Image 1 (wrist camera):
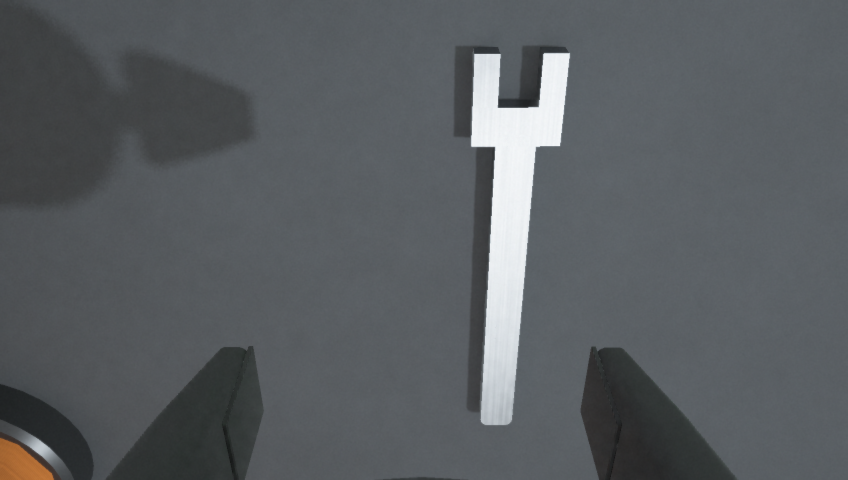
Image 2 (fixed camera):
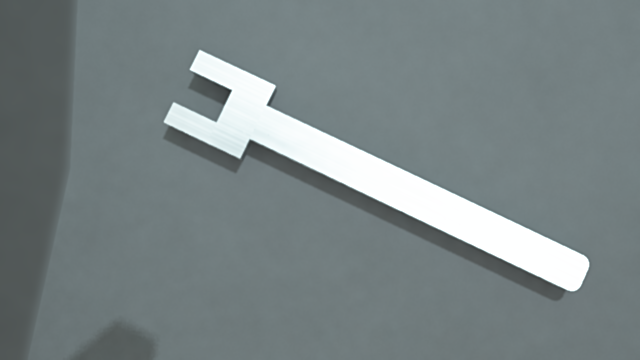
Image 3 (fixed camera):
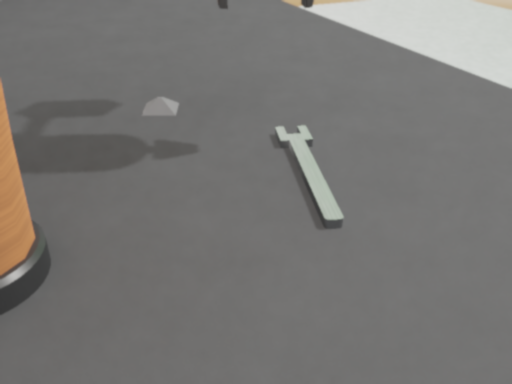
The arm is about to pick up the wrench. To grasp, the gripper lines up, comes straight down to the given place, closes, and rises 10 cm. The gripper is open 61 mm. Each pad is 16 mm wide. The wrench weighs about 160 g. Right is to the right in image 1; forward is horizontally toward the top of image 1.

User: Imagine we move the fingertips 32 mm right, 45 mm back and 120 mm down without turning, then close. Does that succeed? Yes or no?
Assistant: Yes
